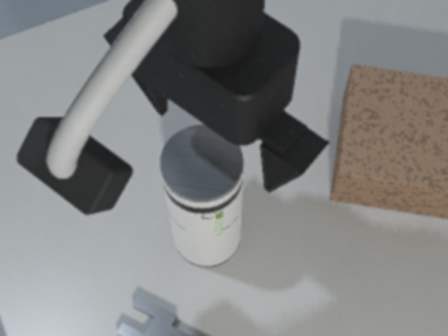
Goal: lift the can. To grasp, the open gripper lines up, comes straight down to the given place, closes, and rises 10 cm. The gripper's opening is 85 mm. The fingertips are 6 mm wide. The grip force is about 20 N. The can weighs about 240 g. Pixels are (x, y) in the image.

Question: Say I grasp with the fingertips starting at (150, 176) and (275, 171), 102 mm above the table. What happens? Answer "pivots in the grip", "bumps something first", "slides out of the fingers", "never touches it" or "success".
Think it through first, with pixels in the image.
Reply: Way in: clear.
The fingers overlap it by 32 mm from their tips.
Width at the pads: 53 mm
Once gripped, the pads press on it about 5° from head-on.
Weight: about 240 g
Center of mass: (204, 203), 6 mm horizontally from the middle of where it's gripped
The pads can hold that.
Answer: success
